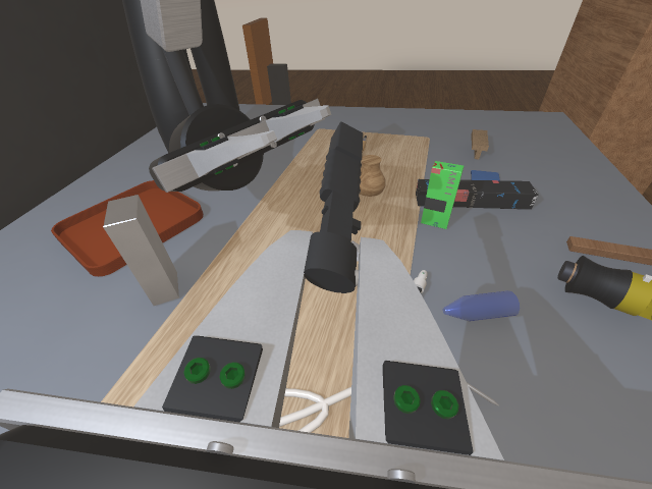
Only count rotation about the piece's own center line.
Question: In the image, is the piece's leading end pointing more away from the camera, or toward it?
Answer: Away

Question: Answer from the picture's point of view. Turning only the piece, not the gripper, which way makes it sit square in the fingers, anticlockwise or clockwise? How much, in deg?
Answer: Anticlockwise, 24°

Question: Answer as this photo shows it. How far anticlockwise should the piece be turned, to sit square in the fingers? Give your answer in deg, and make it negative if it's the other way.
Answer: 24
